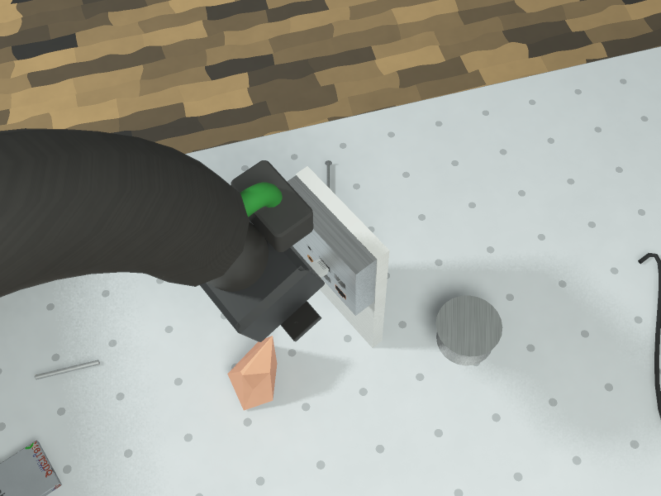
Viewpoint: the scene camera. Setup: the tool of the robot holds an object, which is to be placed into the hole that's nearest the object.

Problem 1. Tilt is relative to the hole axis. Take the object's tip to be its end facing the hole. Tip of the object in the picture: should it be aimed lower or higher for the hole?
higher
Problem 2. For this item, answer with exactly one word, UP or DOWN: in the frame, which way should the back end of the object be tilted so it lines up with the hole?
DOWN
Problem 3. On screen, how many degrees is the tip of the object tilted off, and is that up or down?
6°, down
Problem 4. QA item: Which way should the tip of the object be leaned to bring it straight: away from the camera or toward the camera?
The tip should be leaned 12° toward the camera.
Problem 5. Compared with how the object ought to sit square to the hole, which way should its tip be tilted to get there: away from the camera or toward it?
Toward it
